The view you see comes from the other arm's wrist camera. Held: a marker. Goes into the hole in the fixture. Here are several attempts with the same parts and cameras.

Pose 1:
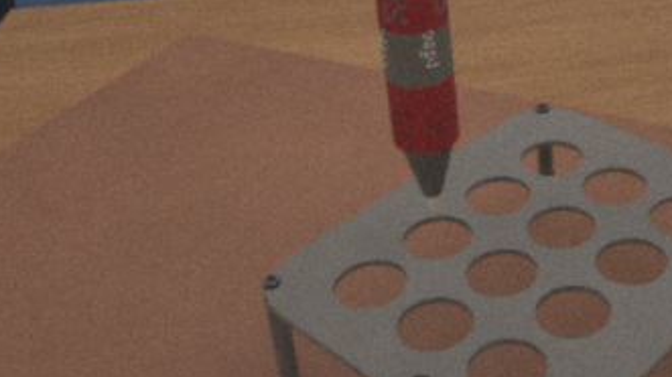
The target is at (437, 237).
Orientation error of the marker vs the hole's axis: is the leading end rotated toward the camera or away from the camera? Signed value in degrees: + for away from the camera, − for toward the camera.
0
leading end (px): (434, 210)
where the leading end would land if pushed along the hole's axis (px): (437, 237)
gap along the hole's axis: 8 mm

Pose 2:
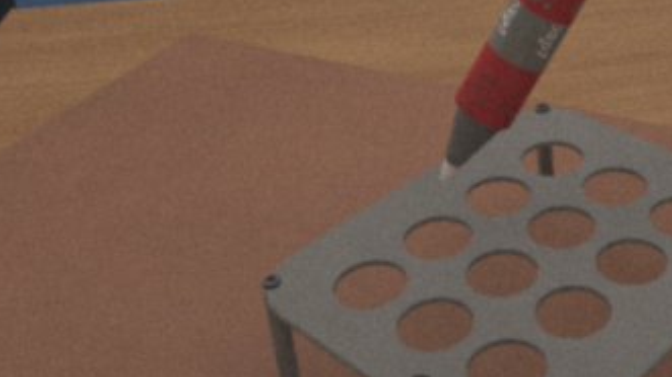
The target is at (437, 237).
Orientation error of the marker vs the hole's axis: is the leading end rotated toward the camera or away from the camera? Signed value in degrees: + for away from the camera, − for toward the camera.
-1
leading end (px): (443, 178)
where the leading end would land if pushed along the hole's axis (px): (446, 210)
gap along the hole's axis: 10 mm

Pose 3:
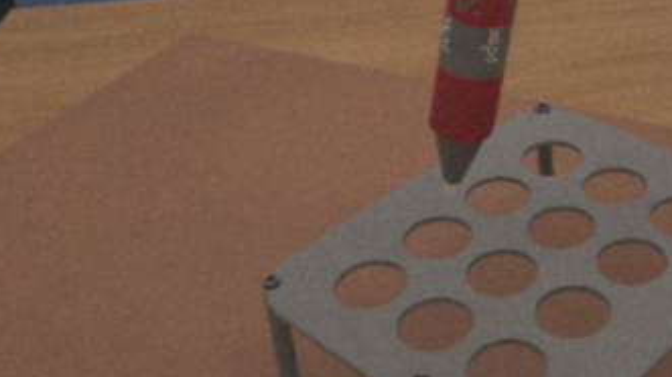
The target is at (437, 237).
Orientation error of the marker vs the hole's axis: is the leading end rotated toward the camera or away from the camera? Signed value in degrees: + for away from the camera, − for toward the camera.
+3
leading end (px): (449, 196)
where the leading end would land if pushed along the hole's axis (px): (452, 226)
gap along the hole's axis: 9 mm

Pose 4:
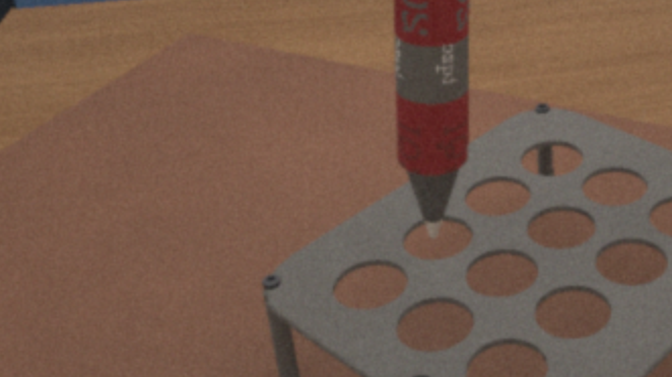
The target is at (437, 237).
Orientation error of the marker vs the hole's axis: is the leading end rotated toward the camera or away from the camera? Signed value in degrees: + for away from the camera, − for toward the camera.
-2
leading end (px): (433, 236)
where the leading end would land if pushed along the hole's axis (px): (437, 276)
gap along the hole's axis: 12 mm
